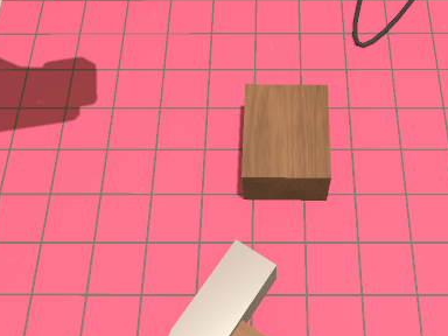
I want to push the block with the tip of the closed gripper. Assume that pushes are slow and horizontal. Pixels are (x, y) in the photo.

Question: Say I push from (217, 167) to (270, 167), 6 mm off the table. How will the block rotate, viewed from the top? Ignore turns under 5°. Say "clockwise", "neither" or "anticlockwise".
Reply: anticlockwise
